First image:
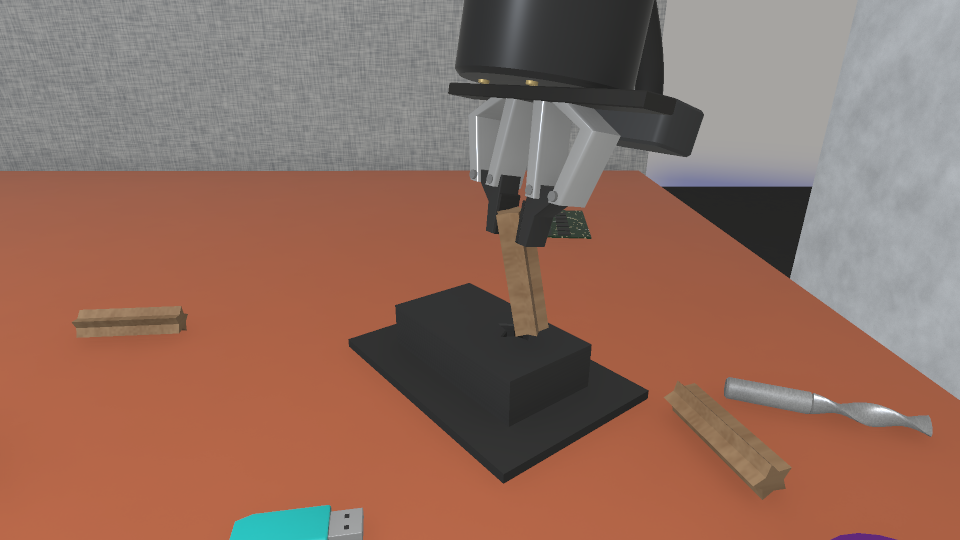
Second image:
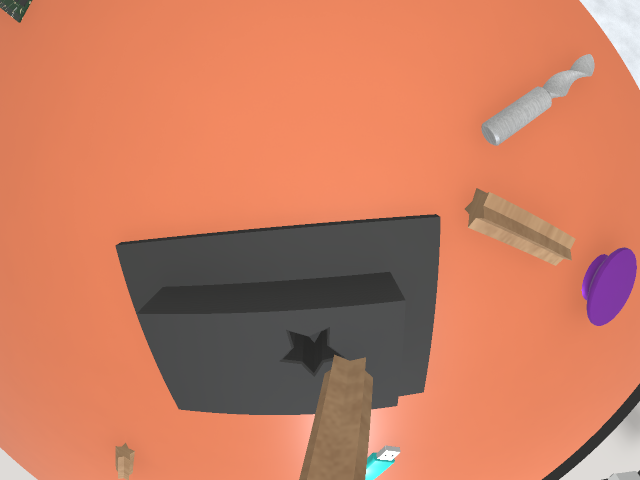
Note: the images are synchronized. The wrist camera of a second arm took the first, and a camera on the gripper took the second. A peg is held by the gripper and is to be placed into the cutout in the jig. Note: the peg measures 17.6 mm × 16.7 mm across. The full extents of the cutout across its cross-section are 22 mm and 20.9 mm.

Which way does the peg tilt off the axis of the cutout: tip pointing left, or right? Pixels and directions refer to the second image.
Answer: right
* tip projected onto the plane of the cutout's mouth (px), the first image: (529, 342)
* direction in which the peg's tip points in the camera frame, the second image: [0.17, -0.38, 0.91]
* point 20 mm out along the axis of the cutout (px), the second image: (309, 390)
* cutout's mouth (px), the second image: (310, 351)
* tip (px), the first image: (530, 330)
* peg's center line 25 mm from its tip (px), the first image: (523, 283)

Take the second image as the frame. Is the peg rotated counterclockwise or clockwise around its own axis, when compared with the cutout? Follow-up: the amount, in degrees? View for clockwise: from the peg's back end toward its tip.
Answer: 4.4 degrees clockwise
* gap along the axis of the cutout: 6.8 mm

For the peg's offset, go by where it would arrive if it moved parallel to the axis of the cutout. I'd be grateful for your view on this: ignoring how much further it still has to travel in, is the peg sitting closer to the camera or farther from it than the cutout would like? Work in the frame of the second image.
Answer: farther

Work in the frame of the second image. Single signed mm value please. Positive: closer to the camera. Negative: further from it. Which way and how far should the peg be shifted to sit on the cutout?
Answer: 4.3
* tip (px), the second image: (349, 370)
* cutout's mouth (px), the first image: (519, 329)
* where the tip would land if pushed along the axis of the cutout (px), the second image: (347, 358)

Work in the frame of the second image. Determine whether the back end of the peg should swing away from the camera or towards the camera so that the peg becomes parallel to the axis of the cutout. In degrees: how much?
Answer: 4.5 degrees towards

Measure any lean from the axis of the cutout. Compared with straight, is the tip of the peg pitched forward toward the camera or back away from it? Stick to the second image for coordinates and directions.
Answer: The tip is pitched forward toward the camera.
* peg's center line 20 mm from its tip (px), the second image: (342, 415)
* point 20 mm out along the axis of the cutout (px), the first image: (520, 295)

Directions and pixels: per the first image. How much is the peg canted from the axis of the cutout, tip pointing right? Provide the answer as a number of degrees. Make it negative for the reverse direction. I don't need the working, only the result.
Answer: 10.3

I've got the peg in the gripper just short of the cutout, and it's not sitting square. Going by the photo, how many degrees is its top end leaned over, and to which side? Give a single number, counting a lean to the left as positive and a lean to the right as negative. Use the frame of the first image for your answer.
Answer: 10.3°

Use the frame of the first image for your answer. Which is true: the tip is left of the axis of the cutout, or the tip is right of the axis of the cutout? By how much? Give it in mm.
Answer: 5.8 mm right

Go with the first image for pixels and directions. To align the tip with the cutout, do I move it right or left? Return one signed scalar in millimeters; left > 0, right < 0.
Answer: 5.8
